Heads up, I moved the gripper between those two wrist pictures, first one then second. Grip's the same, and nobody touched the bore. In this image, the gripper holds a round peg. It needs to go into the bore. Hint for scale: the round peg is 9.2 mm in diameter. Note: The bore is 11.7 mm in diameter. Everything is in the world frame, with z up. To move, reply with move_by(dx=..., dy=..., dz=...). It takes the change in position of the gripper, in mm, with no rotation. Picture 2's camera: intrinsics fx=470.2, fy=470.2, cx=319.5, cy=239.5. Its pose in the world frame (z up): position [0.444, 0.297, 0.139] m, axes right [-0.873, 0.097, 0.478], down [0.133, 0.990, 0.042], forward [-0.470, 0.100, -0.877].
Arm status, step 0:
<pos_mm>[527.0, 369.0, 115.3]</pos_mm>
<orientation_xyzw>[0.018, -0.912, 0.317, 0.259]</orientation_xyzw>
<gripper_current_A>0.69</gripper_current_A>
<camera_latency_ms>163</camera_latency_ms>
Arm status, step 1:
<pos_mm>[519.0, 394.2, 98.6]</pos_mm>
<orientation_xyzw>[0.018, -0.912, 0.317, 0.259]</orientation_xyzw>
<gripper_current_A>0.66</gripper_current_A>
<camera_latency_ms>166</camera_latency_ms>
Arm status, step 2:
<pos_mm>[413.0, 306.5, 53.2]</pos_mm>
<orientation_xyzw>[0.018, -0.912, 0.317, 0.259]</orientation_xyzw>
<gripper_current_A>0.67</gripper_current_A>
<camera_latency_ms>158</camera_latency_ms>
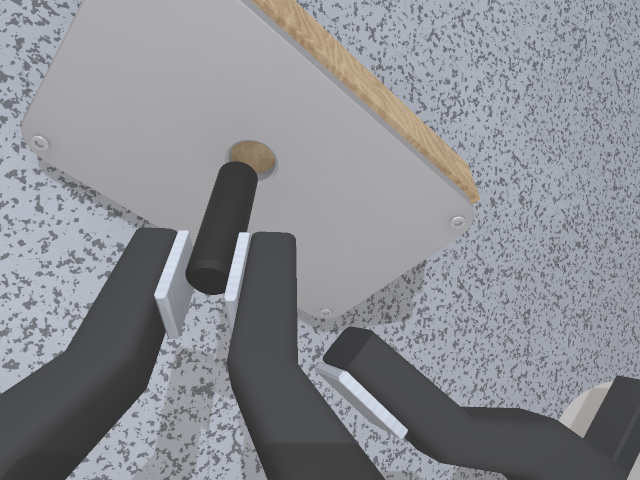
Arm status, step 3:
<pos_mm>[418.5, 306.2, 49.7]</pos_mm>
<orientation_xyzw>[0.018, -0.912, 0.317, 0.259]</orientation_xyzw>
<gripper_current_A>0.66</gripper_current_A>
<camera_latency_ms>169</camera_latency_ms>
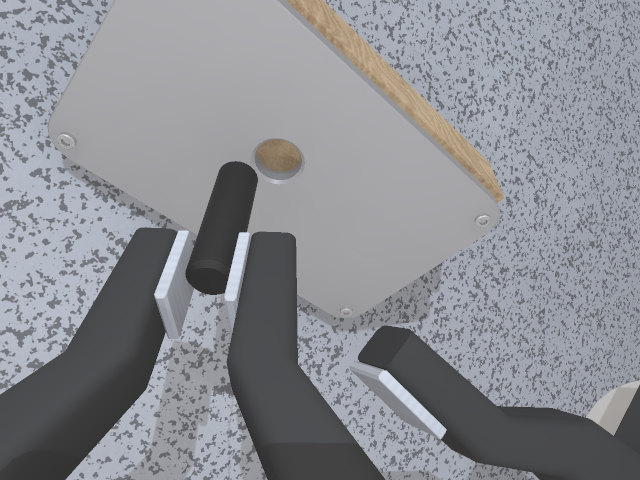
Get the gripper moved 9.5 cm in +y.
move_by(dx=0.0, dy=95.0, dz=0.0)
